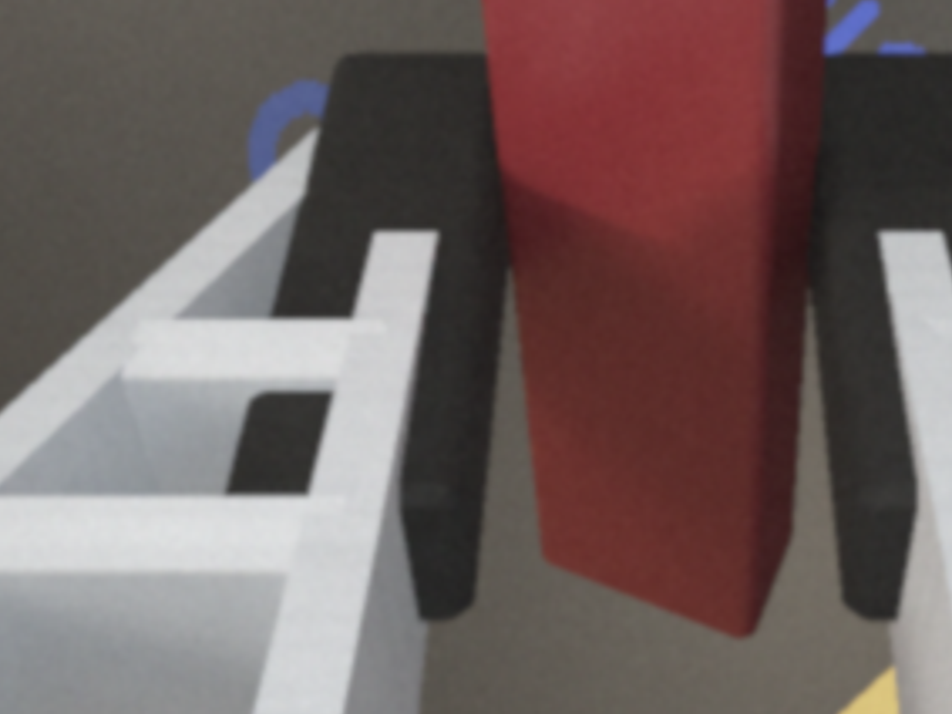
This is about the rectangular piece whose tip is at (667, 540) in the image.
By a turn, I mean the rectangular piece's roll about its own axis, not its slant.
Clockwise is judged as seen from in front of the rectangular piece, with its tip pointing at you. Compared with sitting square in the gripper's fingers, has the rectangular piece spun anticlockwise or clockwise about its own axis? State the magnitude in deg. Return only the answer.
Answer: 23 deg anticlockwise
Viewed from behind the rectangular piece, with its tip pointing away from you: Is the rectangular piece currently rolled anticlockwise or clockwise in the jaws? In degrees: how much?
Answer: 23 deg clockwise
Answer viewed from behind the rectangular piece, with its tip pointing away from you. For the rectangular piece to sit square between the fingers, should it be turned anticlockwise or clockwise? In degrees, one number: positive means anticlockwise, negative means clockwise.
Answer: 23
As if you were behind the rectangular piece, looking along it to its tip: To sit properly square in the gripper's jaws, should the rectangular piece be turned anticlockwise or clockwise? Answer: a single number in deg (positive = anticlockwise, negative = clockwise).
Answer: 23
